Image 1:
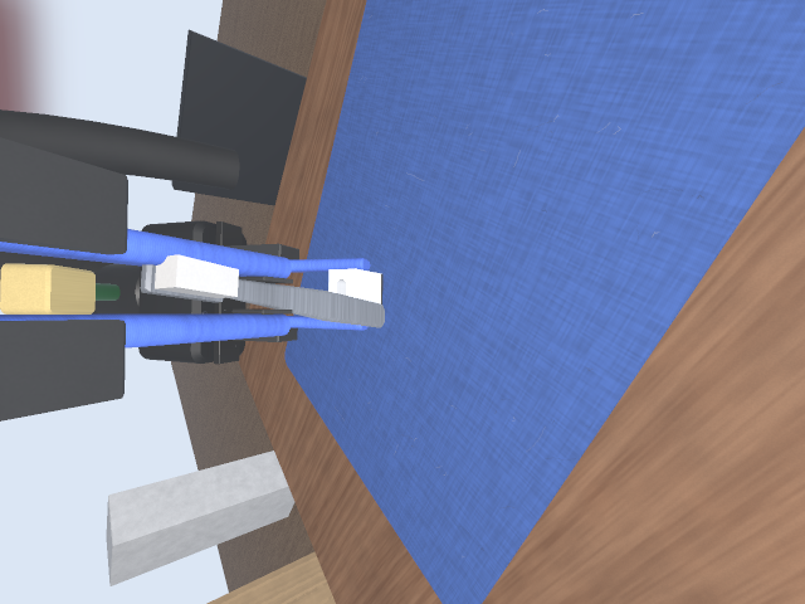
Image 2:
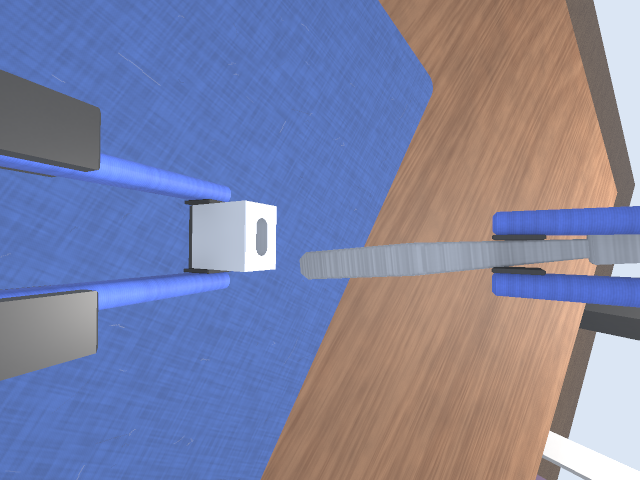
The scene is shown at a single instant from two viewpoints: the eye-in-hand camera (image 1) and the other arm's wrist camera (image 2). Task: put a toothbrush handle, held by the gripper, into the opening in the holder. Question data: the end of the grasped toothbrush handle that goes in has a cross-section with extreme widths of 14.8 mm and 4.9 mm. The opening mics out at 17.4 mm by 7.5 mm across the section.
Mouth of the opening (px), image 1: [341, 292]
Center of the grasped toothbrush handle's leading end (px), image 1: [382, 316]
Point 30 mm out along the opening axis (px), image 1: [312, 290]
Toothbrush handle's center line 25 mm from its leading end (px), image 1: [362, 312]
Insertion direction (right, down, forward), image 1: [0.42, 0.01, 0.91]
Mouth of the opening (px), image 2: [261, 237]
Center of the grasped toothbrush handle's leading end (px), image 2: [301, 266]
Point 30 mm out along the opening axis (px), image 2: [317, 236]
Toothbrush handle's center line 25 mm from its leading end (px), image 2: [342, 263]
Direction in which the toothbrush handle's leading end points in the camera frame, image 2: [-0.85, 0.08, 0.52]
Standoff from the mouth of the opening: 0.6 mm
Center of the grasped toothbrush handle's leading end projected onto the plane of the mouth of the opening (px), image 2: [300, 266]
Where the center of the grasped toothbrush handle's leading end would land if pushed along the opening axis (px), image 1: [383, 316]
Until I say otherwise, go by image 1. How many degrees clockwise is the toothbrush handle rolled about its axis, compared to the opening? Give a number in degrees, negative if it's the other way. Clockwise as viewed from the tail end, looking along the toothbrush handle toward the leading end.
-3
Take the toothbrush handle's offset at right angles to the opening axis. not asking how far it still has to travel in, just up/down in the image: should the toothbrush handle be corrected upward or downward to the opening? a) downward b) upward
b
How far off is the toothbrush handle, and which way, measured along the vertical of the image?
14.3 mm toward the bottom
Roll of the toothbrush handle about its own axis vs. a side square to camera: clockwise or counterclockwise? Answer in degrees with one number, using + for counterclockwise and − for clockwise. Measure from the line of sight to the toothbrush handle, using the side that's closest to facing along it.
11
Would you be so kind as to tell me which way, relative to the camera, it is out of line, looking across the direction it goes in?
Toward the camera
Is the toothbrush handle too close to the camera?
Yes.
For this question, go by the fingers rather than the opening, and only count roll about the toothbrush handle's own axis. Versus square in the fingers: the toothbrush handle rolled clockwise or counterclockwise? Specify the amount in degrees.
3° counterclockwise
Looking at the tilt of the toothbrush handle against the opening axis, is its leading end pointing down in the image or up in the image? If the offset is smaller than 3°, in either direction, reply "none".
Down
